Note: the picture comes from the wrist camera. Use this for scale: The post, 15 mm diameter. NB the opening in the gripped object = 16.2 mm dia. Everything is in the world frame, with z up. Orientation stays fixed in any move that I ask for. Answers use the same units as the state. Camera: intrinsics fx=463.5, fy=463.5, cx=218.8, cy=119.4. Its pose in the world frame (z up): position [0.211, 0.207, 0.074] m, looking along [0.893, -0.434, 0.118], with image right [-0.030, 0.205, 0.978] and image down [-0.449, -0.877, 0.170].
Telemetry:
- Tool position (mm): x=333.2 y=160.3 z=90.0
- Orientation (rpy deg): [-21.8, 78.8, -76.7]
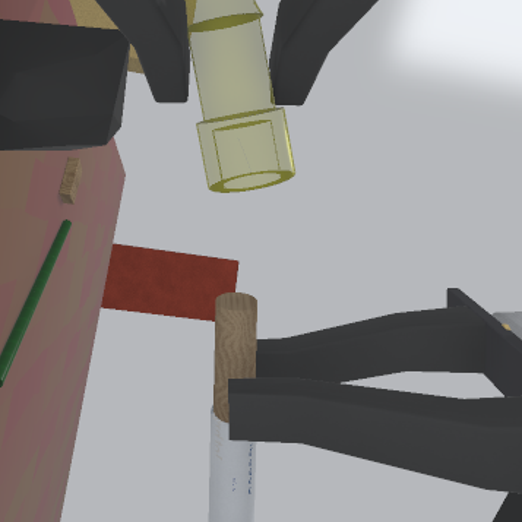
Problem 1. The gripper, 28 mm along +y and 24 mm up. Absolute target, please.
x=333.2 y=188.3 z=114.0

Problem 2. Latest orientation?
[-21.8, 78.8, -76.7]
